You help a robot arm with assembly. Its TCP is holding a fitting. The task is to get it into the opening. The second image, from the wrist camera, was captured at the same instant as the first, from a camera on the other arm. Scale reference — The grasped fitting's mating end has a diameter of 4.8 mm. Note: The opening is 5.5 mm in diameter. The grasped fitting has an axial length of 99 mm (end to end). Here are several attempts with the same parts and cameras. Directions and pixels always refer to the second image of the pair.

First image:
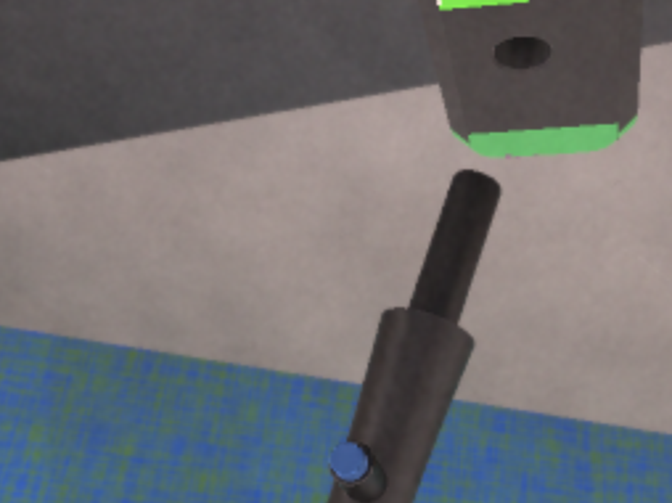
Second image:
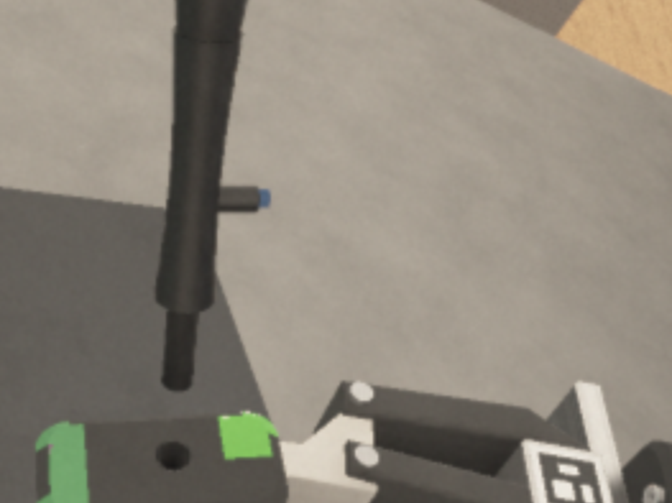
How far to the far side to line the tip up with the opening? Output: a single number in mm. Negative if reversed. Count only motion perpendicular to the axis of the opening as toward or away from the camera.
-4.4

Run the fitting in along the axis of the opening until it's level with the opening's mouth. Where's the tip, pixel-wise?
(172, 432)

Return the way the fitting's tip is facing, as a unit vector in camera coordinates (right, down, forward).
[-0.08, 0.83, 0.55]

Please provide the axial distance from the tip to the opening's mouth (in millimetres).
13.1 mm

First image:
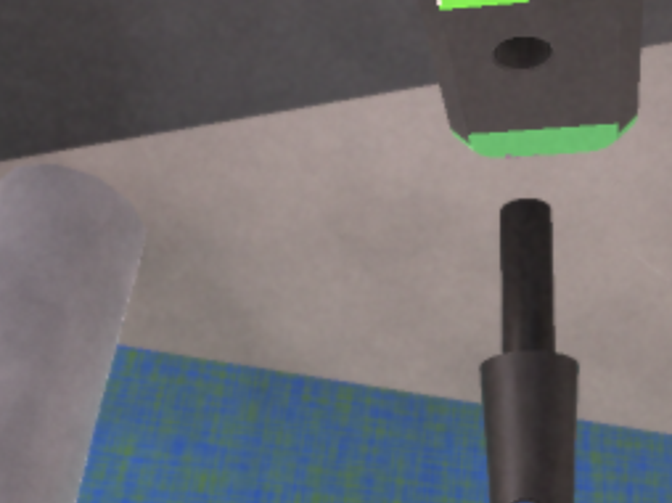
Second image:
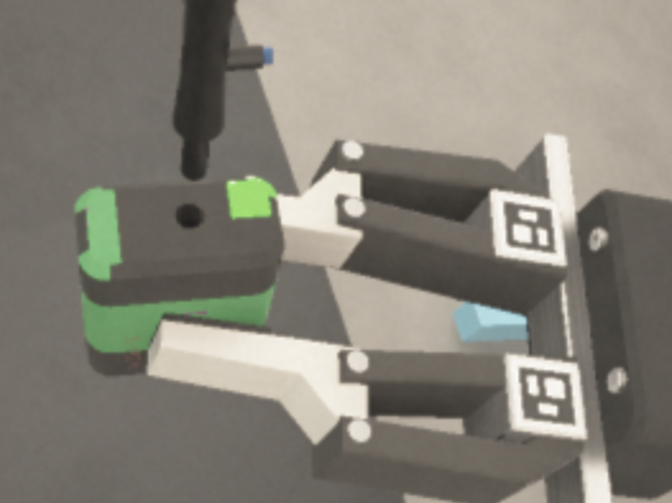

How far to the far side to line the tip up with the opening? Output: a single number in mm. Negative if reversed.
0.0

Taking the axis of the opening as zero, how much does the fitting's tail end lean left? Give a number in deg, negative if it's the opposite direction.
0.0

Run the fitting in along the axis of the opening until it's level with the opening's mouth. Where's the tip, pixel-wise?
(189, 215)

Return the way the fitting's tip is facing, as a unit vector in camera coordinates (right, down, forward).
[-0.05, 0.40, 0.91]

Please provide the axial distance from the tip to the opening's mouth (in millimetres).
15.9 mm

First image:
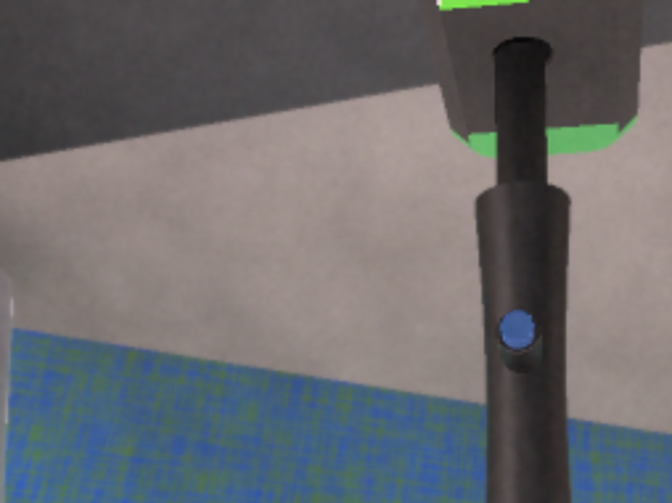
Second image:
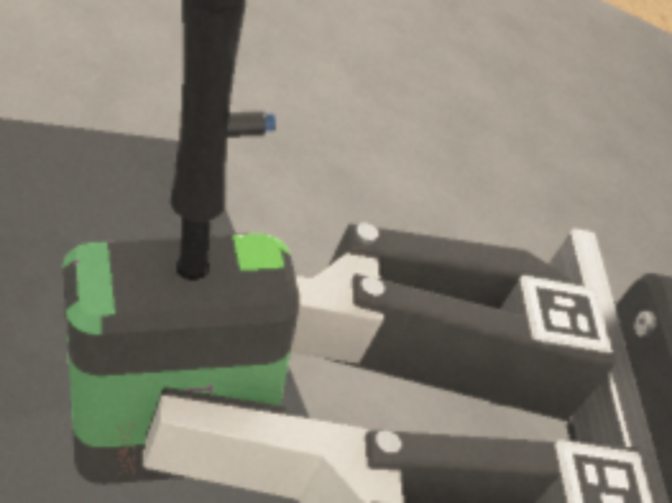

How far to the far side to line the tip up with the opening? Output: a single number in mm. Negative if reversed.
-0.3

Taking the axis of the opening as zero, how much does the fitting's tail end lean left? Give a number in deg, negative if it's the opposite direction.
0.0

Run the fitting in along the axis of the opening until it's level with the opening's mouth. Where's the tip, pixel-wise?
(193, 266)

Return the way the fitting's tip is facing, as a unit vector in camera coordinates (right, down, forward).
[-0.05, 0.61, 0.79]

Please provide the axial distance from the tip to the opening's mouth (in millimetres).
0.2 mm
